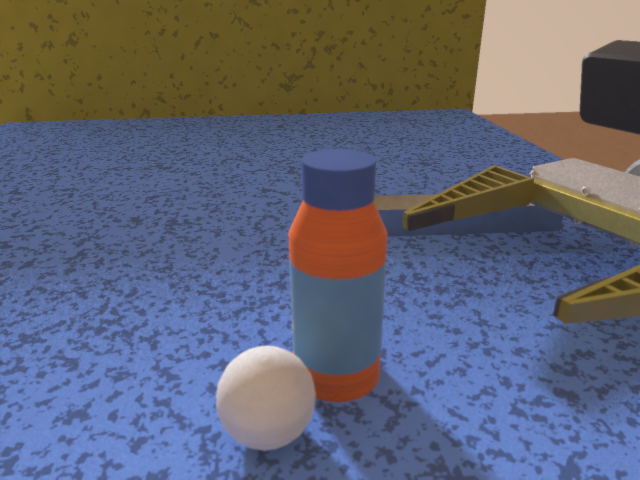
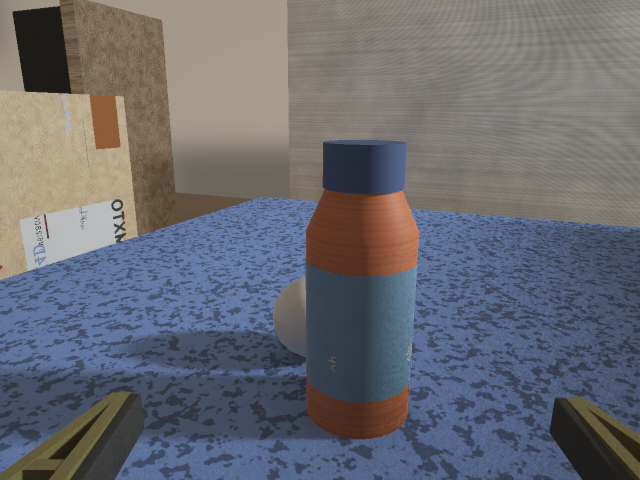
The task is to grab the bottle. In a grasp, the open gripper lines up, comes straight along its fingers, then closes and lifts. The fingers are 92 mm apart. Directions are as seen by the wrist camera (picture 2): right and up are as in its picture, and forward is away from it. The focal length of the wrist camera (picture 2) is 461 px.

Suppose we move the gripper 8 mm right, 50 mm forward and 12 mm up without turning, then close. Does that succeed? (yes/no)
no

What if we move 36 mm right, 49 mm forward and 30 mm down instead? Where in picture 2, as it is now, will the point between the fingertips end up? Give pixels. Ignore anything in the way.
[446, 447]

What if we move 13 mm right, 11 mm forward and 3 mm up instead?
[394, 382]

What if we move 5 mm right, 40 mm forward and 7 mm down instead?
[354, 386]

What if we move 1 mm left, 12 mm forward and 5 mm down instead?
[338, 414]

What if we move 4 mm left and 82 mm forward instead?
[324, 336]

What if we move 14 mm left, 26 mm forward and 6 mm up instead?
[291, 358]
